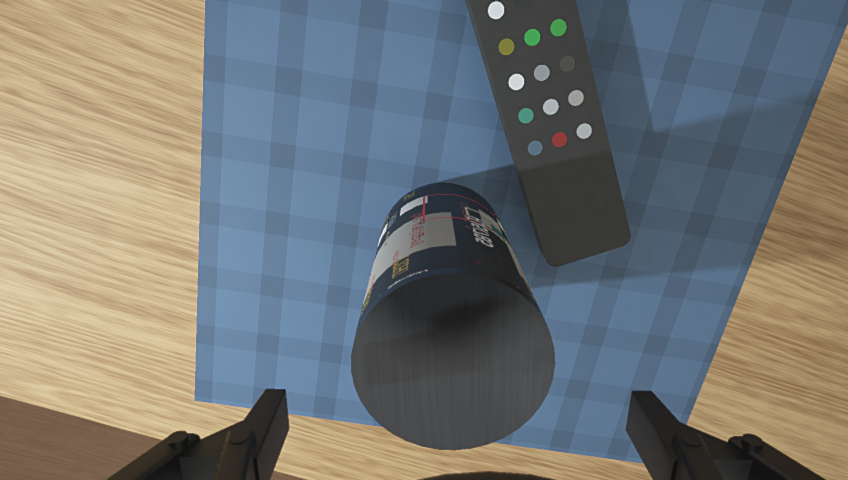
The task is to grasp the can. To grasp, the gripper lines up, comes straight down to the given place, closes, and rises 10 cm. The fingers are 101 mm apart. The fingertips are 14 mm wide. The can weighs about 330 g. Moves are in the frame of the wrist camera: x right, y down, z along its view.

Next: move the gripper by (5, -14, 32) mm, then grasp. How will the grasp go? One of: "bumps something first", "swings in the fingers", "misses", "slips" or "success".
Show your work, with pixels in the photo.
Open fingertips: (325, 340) and (607, 342)
Their height above the table: 103 mm
Way in: clear.
The fingers overlap it by 19 mm from their tips.
Width at the pads: 66 mm
Once gripped, the pads press on it head-on.
Weight: about 330 g
Center of mass: (445, 288), 2 mm horizontally from the middle of where it's gripped
The pads can hold that.
Answer: success

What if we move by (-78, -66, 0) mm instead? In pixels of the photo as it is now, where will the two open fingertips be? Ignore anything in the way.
(26, 187) and (366, 188)

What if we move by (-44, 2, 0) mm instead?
(139, 414) and (479, 416)

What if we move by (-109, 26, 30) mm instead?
(3, 454) and (288, 455)

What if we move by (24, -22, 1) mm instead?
(369, 334) and (707, 336)

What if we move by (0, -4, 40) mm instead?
(315, 362) and (586, 364)
